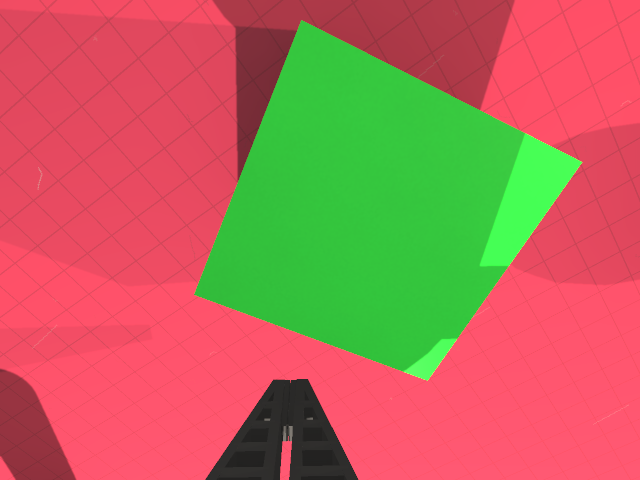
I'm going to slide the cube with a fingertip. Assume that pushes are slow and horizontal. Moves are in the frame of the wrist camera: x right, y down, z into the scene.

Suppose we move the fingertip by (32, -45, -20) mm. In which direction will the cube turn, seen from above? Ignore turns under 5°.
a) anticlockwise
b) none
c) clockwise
a

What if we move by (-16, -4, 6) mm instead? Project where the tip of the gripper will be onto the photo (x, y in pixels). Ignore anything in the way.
(244, 371)

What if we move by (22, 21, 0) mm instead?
(357, 449)

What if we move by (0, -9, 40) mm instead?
(297, 333)

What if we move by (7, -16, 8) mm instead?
(311, 332)
